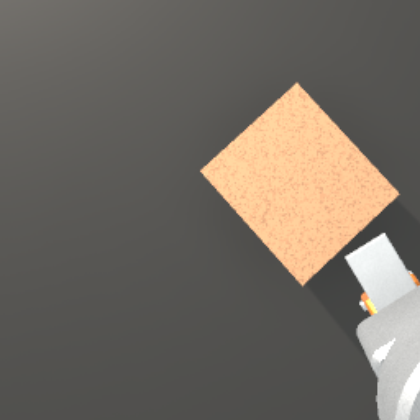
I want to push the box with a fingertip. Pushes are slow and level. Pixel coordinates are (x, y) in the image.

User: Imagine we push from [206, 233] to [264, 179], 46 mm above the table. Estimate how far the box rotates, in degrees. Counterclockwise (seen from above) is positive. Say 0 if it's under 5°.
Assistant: -11
